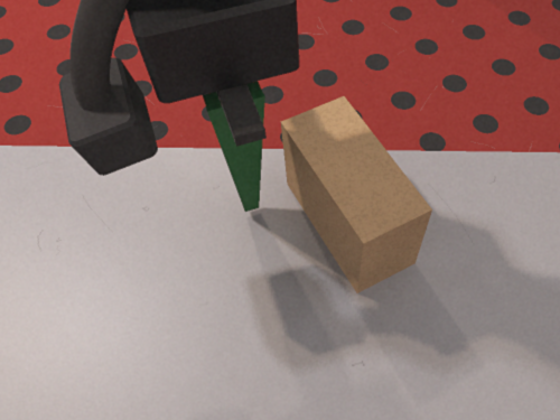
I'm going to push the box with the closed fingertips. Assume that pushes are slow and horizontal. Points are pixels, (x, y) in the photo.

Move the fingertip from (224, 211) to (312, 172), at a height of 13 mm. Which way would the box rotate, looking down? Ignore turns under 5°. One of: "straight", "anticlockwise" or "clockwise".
clockwise
